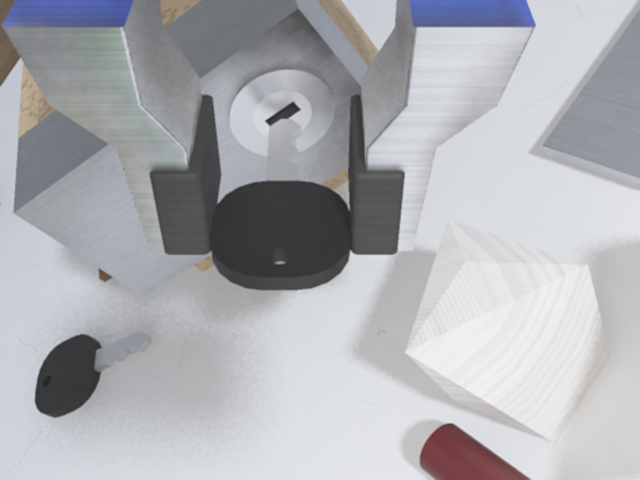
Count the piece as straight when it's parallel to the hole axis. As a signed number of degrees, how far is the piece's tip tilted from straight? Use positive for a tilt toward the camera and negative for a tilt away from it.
-4.6°

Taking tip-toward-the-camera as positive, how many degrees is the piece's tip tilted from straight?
-4.6 degrees

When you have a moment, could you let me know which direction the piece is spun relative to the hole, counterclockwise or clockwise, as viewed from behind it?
Clockwise

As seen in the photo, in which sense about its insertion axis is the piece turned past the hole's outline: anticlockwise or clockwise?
clockwise

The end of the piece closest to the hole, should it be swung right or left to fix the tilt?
It should be swung left.

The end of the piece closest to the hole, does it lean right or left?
It leans right.
